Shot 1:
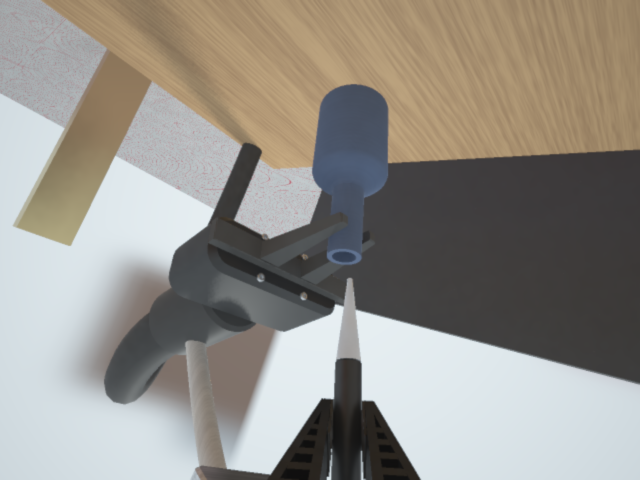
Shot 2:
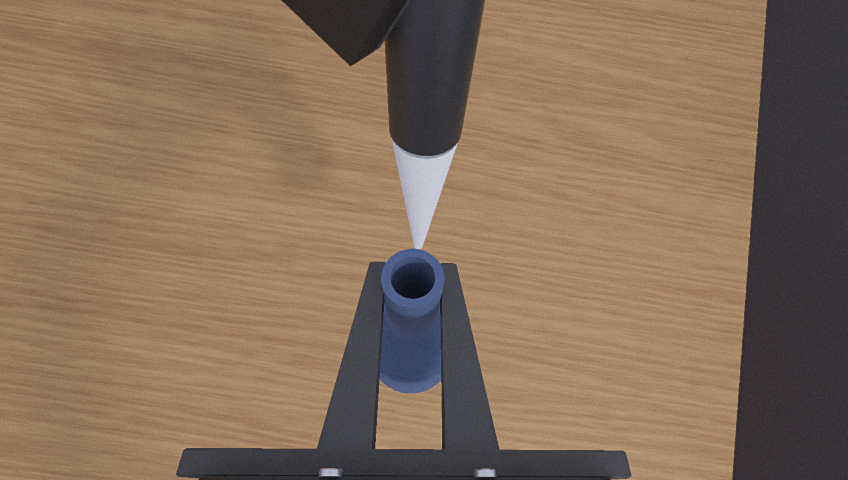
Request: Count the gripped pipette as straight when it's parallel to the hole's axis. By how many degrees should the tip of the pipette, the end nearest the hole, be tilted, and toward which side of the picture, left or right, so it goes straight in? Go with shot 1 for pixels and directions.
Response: 2° to the right
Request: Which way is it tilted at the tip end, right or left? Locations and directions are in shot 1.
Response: left
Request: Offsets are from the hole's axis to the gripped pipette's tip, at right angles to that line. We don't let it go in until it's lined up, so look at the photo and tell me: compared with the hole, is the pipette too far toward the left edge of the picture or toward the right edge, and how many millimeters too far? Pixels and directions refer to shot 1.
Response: Toward the right edge, 3.8 mm
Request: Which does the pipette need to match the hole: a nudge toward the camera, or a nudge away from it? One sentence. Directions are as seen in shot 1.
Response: It needs a nudge away from the camera.
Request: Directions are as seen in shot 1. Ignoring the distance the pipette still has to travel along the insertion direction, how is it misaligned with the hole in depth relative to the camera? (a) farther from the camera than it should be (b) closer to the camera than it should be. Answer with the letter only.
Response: b
